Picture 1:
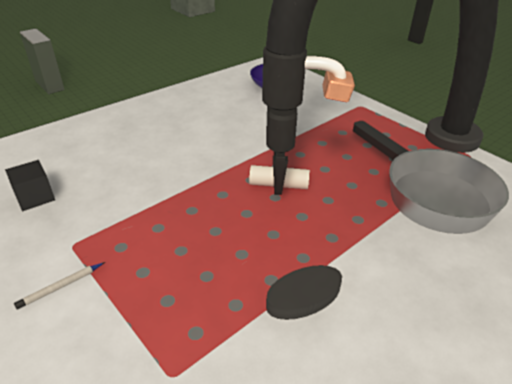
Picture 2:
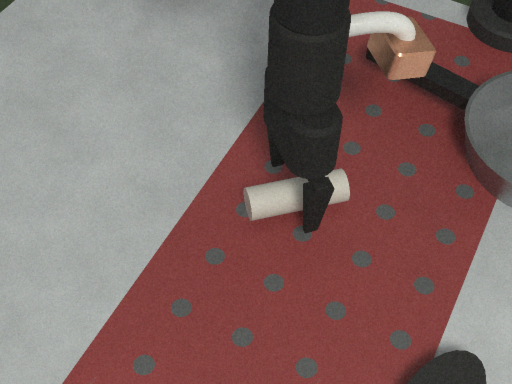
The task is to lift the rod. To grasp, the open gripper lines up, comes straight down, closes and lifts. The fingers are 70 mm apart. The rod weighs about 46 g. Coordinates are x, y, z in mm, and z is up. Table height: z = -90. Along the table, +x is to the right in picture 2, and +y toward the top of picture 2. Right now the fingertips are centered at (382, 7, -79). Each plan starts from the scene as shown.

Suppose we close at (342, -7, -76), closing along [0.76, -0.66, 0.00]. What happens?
It slips out as the fingers close.

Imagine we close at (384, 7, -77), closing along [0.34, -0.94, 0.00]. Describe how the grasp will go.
It's held firmly, and lifts cleanly.

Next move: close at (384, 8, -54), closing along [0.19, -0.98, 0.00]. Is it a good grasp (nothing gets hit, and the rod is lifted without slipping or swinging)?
No.

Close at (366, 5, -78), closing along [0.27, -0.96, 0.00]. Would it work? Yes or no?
Yes

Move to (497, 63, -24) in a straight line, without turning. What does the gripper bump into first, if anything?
Nothing

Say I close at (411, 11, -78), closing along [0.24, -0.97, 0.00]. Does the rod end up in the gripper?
Yes

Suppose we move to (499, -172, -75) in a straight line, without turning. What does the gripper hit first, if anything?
The rod

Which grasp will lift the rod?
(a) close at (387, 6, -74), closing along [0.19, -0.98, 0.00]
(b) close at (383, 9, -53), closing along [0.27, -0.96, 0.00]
(a)

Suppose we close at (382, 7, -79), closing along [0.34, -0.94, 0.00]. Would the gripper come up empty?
No.

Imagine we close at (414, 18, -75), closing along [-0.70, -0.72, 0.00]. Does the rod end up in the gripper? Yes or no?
No

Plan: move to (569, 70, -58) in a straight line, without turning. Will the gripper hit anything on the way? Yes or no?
Yes

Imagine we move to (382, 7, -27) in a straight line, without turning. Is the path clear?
Yes

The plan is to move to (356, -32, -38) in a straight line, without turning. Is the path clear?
Yes
